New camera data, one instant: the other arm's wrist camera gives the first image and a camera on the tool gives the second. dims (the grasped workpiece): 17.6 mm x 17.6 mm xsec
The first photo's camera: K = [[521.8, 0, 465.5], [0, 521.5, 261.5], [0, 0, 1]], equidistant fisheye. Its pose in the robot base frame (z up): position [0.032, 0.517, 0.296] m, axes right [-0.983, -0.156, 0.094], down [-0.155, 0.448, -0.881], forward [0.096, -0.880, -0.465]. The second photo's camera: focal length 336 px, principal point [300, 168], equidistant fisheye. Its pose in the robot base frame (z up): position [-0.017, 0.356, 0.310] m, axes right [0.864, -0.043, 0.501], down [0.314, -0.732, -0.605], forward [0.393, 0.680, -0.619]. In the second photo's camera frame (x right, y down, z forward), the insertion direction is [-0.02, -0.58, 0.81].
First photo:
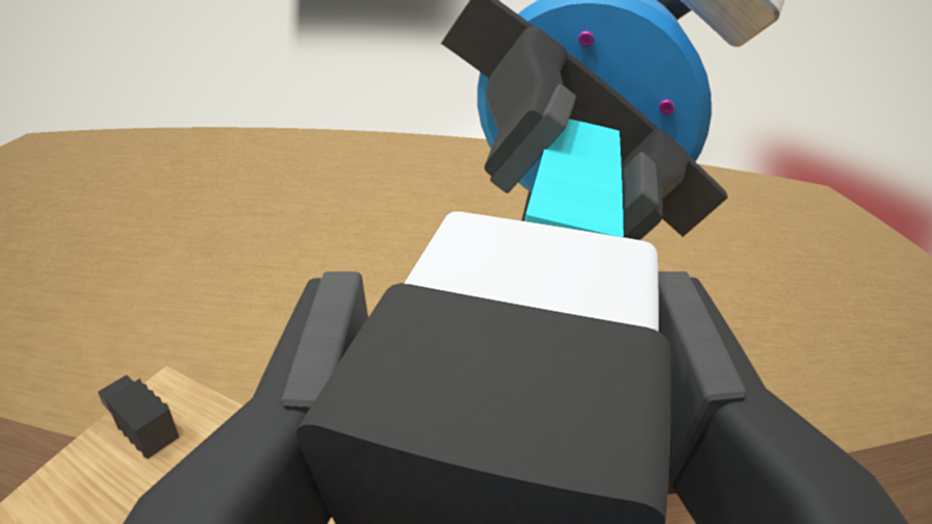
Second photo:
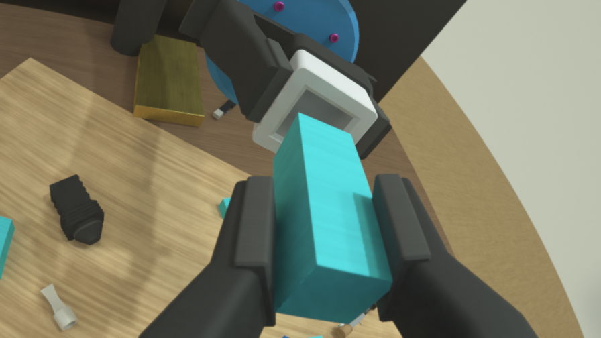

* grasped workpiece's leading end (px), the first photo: [564, 264]
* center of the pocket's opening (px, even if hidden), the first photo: [541, 309]
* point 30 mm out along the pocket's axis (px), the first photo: [565, 218]
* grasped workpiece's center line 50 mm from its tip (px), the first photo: [579, 156]
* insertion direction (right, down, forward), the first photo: [-0.28, 0.56, -0.78]
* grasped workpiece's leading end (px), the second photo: [311, 146]
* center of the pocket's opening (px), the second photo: [314, 127]
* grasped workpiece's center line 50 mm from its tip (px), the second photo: [333, 287]
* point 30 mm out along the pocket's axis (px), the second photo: [320, 181]
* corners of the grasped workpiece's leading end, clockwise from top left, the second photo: [298, 112], [350, 134], [322, 176], [273, 158]
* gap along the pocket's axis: 14 mm
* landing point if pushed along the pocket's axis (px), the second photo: [309, 125]
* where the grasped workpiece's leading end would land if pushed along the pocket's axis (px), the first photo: [552, 311]
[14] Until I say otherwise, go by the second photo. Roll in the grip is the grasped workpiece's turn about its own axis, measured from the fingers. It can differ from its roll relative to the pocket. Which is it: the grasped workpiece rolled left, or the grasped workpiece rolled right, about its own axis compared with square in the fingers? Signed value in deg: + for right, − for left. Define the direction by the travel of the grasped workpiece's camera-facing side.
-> +27
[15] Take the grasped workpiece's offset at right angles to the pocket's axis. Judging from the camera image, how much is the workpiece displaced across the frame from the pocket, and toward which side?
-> 2 mm toward the left
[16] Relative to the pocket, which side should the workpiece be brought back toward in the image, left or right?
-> Right
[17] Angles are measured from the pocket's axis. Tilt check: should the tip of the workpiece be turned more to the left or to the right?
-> right
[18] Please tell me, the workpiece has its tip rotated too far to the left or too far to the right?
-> Too far to the left.
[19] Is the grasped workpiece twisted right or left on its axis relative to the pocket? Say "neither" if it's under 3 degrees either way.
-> left
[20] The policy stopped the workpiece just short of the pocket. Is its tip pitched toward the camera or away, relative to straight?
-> Its tip is pitched toward the camera.
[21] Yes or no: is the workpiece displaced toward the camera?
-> Yes
